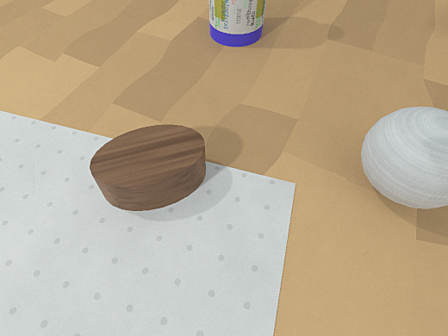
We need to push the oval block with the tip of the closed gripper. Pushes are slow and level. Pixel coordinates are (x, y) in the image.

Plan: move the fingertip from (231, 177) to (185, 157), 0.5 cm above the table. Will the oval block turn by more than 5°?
Yes.
